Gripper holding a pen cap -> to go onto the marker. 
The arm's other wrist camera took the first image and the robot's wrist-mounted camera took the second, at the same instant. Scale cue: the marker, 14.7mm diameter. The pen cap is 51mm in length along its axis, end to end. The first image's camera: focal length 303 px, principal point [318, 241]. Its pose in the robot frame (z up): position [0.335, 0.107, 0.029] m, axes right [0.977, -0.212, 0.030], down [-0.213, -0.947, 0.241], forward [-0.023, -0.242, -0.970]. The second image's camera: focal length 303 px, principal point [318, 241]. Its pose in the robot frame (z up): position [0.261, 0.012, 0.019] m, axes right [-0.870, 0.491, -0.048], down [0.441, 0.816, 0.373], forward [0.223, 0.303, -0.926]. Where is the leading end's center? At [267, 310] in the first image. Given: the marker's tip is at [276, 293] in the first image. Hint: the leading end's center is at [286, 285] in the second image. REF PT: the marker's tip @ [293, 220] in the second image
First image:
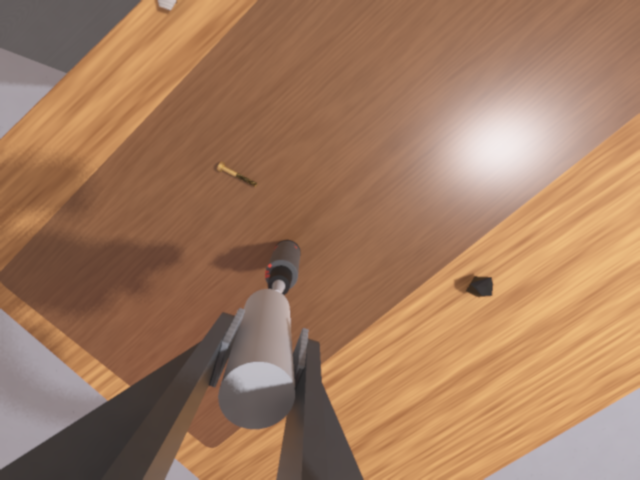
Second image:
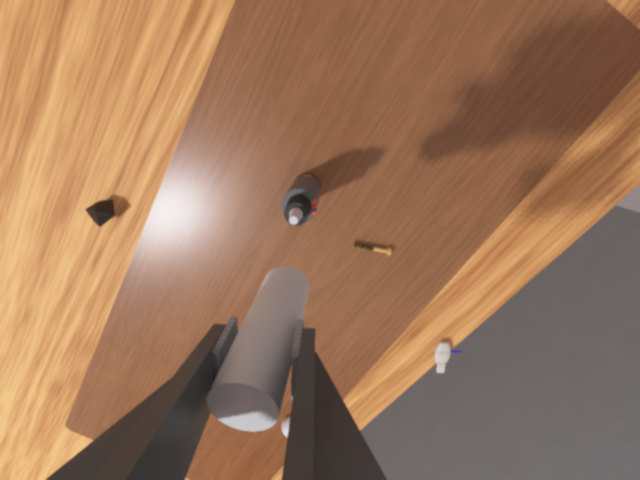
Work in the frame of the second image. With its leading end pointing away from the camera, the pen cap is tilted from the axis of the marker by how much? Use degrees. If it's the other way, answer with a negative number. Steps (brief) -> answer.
Leading end at [286, 285]
50 mm back along its center line: [244, 403]
If it were straight, that would be at [256, 392]
The difference has a component of 15.3 px away from the camera
At about 2.98 px/mm, that's 15.3 / 2.98 = 5.1 mm
Its back end leans asin(5.1 / 50) = 6° that way, so its leading end points toward the camera
=> -6
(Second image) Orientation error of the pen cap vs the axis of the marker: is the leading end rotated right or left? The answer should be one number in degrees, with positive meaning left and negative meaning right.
-2
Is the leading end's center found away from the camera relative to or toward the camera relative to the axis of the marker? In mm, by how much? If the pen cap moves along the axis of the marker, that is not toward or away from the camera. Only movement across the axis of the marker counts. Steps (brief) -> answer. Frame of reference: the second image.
The second image: leading end at [286, 285], marker at [293, 220]
The first image: leading end at [267, 310], marker at [276, 293]
Let g be the gap along the axis, d the offset away from the second image's camera, and s the offset to the right in the second image
s ≈ 6.4 mm
In the second image it looks 24.6 mm out along the axis: 0.33 g + 0.94 d - 0.06 s = 24.6
In the first image it looks 7.2 mm out along the axis: 0.41 g - 0.85 d - 0.33 s = 7.2
Solving: g = 45.0 mm, d = 10.8 mm
=> Away, 10.8 mm
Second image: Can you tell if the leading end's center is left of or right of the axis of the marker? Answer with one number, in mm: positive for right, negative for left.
6.4
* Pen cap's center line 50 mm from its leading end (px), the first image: [257, 392]
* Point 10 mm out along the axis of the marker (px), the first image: [274, 301]
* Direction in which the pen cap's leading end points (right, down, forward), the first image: [-0.12, -0.18, 0.98]
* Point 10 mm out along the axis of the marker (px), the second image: [290, 227]
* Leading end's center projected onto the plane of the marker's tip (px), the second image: [299, 242]
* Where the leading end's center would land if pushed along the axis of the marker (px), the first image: [278, 272]
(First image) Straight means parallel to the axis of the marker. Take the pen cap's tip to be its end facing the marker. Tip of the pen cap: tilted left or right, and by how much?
Left by 4°
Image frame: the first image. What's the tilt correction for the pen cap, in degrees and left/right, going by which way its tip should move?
4° right
